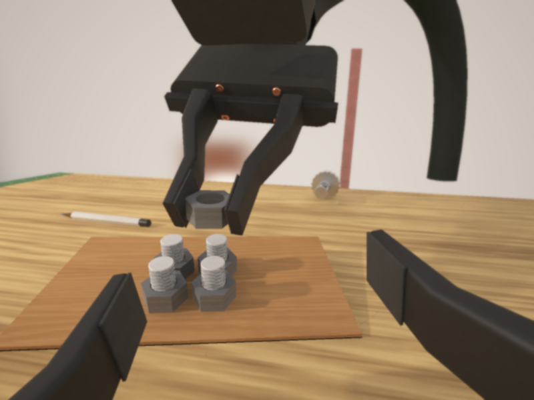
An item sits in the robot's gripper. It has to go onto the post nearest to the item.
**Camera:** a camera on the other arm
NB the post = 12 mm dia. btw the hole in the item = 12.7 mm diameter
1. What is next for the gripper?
It's lined up and straight, so push it straight on.
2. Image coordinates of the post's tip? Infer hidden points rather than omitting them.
[212, 262]
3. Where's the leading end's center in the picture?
[211, 218]
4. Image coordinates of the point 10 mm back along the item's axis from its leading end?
[210, 198]
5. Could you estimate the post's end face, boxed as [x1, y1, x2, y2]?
[200, 255, 224, 269]
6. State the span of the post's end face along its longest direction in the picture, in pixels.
24 px
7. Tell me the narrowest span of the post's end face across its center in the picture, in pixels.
14 px
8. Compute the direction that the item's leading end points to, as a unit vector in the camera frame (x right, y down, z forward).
[-0.04, 0.92, 0.39]
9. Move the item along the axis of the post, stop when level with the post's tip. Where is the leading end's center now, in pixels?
[213, 262]
